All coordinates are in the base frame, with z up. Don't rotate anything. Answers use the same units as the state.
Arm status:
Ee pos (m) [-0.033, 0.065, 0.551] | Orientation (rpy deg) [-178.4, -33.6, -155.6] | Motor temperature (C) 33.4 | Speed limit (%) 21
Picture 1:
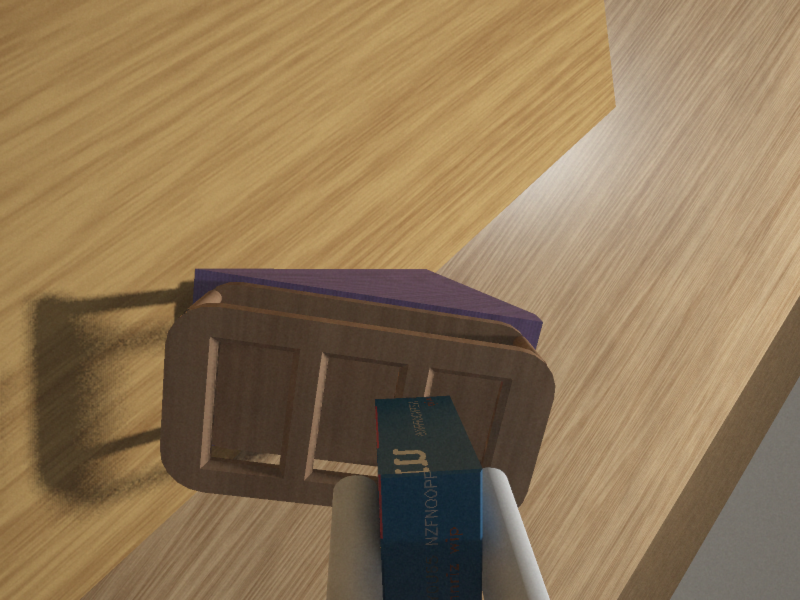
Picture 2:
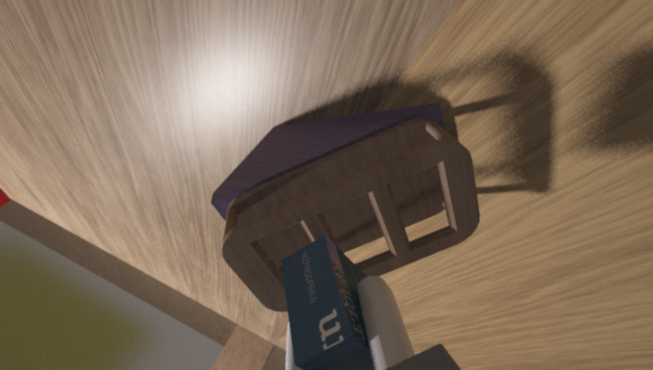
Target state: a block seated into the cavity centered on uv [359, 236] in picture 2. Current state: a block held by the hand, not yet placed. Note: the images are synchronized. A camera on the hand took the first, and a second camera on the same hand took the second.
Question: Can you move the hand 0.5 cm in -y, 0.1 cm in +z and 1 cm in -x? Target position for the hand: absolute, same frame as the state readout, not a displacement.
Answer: [-0.043, 0.060, 0.552]
